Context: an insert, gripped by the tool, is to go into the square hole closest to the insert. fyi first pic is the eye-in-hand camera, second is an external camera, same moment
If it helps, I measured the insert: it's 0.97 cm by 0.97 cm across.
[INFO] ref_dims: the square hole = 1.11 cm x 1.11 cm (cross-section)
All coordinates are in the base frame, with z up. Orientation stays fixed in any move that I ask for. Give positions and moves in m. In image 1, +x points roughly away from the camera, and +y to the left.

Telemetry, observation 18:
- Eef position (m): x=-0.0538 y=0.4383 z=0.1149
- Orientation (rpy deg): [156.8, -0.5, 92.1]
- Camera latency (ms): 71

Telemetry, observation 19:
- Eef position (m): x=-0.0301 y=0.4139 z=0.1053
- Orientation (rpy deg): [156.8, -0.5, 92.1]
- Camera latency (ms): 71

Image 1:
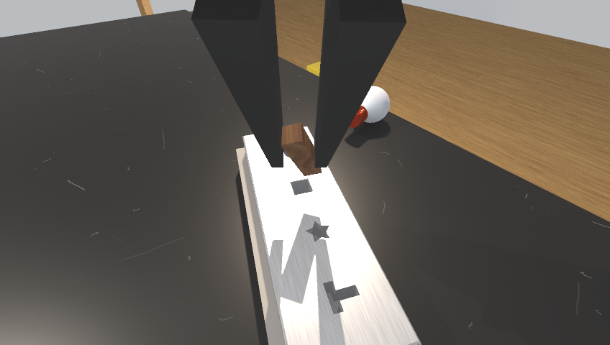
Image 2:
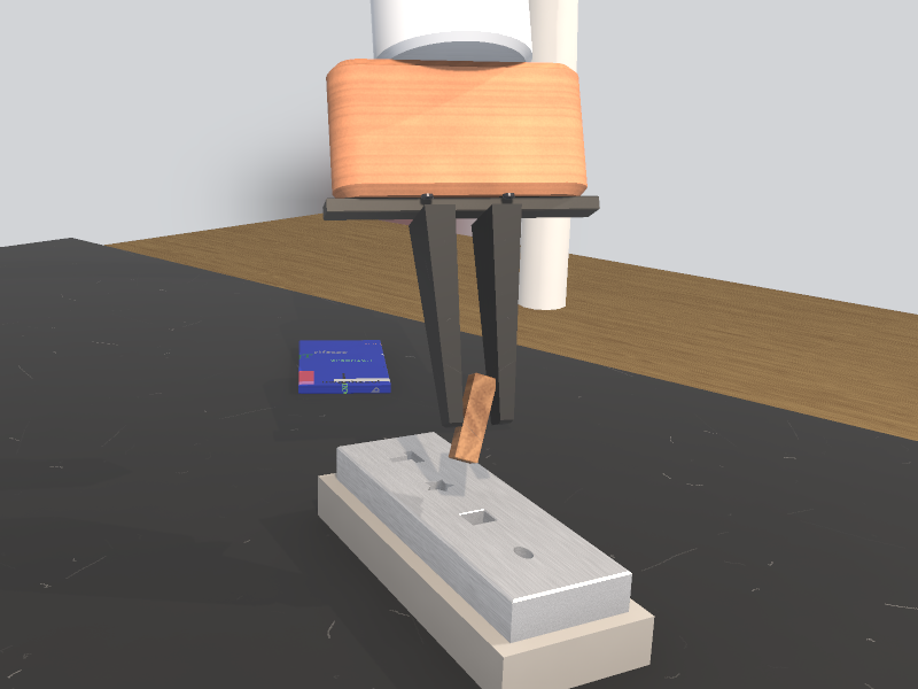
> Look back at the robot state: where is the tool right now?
x=-0.0301 y=0.4139 z=0.1053
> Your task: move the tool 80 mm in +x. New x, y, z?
x=0.0499 y=0.4139 z=0.1053
